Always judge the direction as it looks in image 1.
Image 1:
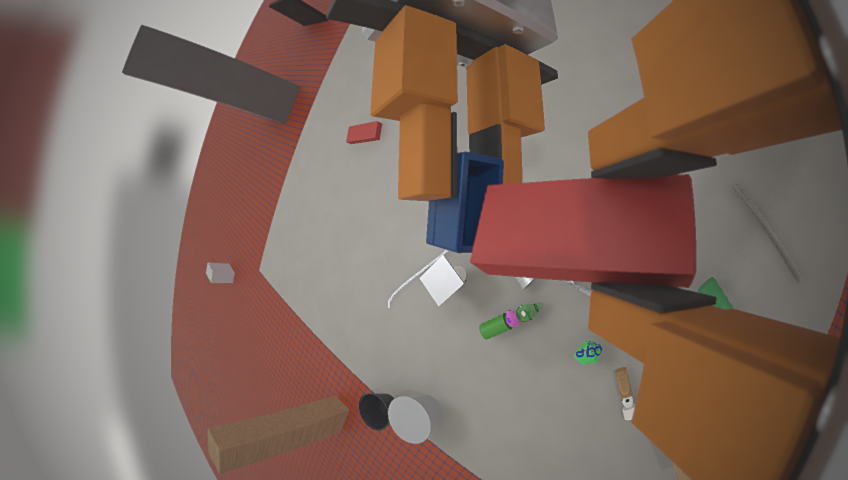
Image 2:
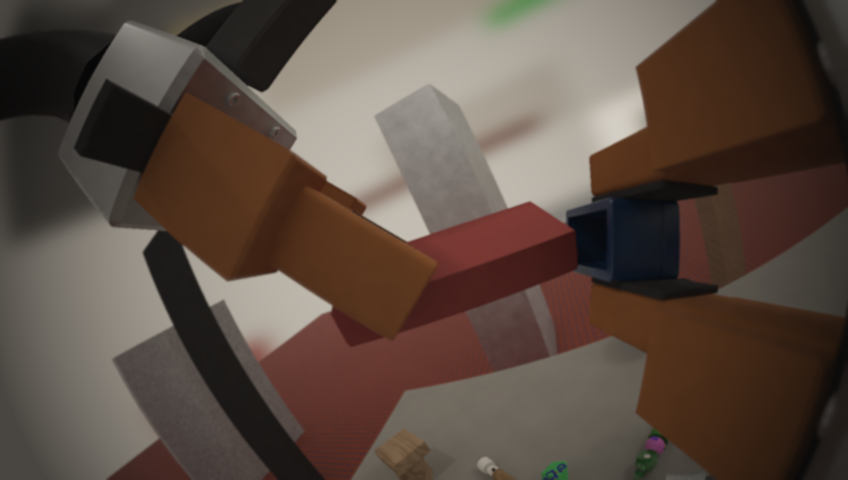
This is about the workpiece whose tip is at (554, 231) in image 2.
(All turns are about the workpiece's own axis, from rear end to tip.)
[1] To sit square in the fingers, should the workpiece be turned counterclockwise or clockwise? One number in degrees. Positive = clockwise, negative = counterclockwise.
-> -24.4
